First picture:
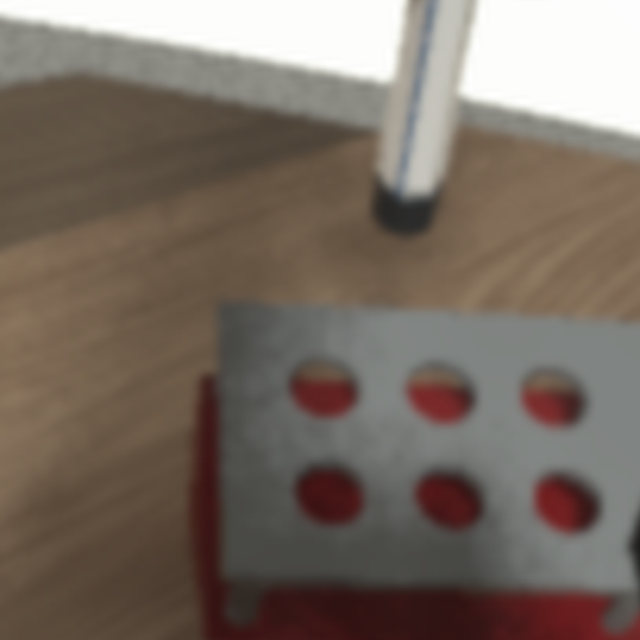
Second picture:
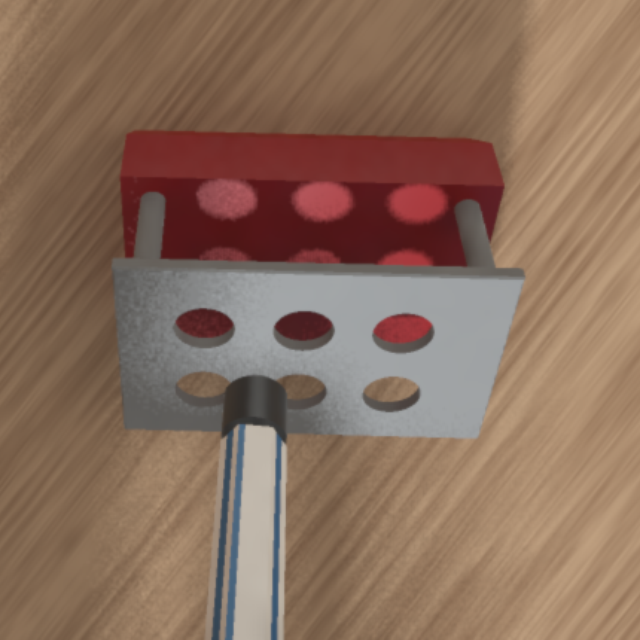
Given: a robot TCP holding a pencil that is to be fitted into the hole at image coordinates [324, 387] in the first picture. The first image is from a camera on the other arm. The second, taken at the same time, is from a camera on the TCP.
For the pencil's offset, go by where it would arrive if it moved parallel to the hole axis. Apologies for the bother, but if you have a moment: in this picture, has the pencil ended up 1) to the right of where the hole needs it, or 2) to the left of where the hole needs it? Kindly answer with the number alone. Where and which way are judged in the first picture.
1
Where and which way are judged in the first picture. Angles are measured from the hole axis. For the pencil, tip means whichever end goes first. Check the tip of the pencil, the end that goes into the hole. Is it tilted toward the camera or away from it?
Toward the camera
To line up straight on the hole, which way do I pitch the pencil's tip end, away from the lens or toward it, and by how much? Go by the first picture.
Away from the lens, 2°
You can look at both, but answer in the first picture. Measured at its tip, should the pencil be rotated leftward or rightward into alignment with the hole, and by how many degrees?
Leftward, 3°
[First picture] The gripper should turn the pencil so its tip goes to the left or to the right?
So the tip goes to the left.
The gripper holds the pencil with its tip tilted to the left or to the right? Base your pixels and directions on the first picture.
The tip is tilted to the right.
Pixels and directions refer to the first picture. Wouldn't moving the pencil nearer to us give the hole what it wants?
Yes
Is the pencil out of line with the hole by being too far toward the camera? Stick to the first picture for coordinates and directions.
No
